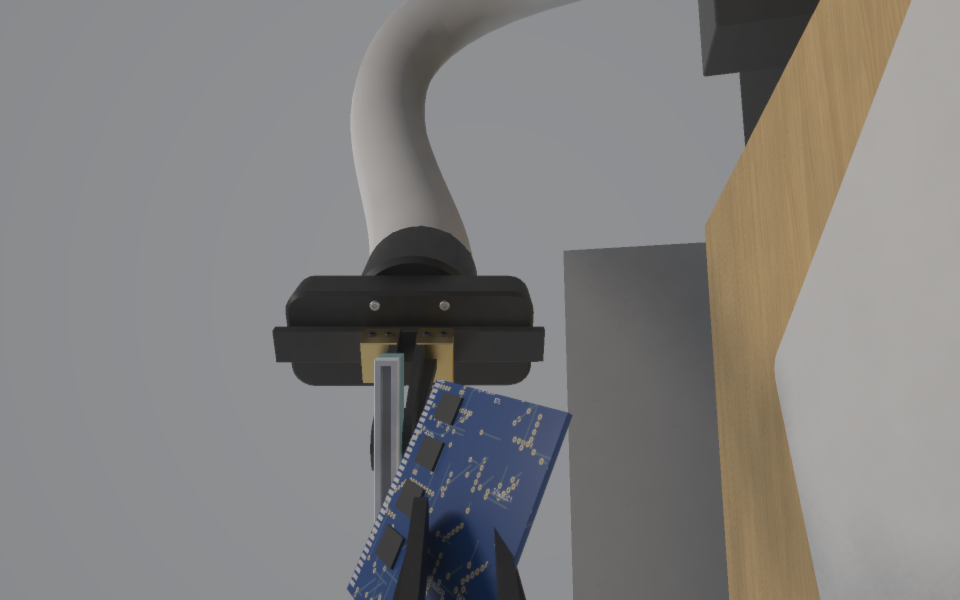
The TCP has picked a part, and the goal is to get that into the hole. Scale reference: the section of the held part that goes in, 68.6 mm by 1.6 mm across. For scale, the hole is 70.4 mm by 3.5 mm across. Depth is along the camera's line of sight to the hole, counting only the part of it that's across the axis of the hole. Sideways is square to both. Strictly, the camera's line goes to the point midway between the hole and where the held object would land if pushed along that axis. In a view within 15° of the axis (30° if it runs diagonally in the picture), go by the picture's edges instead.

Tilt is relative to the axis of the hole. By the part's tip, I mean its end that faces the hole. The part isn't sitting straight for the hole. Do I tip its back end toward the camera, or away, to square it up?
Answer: Away
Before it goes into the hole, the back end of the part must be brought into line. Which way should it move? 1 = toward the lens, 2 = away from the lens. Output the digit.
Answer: 2
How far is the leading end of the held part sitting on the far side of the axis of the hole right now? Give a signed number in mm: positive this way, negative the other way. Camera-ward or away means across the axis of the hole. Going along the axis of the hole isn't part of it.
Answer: -1.5
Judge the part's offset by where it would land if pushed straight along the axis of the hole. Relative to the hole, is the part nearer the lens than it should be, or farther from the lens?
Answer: Nearer
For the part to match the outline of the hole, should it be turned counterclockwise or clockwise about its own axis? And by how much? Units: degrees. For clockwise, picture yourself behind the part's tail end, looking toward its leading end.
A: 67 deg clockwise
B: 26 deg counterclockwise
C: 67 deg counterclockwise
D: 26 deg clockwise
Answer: B
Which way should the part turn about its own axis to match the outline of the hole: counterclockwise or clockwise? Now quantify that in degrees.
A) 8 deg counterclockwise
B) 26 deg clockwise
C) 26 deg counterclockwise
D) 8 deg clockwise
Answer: C
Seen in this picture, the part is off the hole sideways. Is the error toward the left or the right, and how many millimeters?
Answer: Toward the right, 3.8 mm
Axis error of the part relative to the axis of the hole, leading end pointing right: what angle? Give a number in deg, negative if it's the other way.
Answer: -26
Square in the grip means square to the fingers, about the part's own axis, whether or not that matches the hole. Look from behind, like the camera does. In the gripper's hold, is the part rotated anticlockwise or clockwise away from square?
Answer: It's rotated clockwise by 26 degrees.
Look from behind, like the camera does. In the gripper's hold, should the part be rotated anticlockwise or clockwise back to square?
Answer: It should be rotated anticlockwise by 26 degrees.
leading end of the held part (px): (395, 479)
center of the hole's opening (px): (385, 473)
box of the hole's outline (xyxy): [380, 366, 391, 580]
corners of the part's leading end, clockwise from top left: (435, 382), (439, 384), (352, 585), (348, 584)
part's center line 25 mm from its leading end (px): (429, 503)
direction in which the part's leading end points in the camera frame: [-0.50, 0.01, 0.87]
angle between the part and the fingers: 32 deg
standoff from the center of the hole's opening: 7.5 mm
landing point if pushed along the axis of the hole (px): (398, 472)
